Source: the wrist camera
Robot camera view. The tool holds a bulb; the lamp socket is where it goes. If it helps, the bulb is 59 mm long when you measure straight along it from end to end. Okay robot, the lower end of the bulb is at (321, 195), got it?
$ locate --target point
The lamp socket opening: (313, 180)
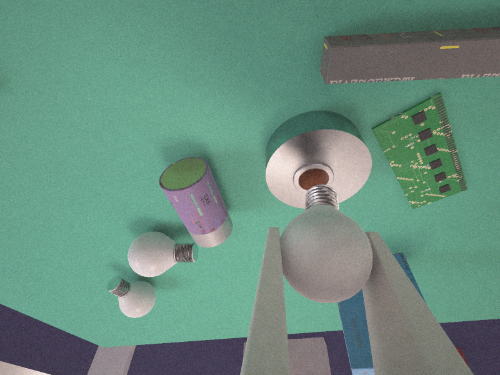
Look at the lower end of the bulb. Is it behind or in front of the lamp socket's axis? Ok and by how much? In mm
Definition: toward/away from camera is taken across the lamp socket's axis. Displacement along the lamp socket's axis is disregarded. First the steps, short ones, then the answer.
Leading end at (321, 195), lamp socket at (313, 180)
Gap along the axis ≈ 17.3 mm
Pushed straight in, it lands at (316, 175)
Its miss has a component of 4.3 px toward the viewer
Scale that way ≈ 1.22 px/mm
Offset = 4.3 / 1.22 = 3.5 mm
So: 3.5 mm in front
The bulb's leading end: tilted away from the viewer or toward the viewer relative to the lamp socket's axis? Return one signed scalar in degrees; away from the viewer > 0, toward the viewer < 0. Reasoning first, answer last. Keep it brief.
Leading end at (321, 195)
50 mm back along its center line: (323, 275)
If it were straight, that would be at (342, 282)
The difference has a component of 8.0 px toward the viewer
At about 1.18 px/mm, that's 8.0 / 1.18 = 6.8 mm
Its back end leans asin(6.8 / 50) = 8° that way, so its leading end points away from the viewer
So: 8
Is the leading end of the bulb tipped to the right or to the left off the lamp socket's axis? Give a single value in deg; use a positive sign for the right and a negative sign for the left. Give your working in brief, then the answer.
Leading end at (321, 195)
50 mm back along its center line: (323, 275)
If it were straight, that would be at (342, 282)
The difference has a component of 16.2 px to the left
At about 2.55 px/mm, that's 16.2 / 2.55 = 6.4 mm
Its back end leans asin(6.4 / 50) = 7° that way, so its leading end points to the right
So: 7
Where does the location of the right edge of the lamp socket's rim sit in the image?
(328, 176)
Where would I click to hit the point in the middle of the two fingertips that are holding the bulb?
(319, 235)
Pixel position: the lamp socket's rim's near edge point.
(310, 168)
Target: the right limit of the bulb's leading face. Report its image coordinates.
(335, 193)
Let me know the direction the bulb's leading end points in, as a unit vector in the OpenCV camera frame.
[0.19, -0.61, 0.77]
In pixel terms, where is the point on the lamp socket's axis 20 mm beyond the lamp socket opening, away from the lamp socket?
(318, 204)
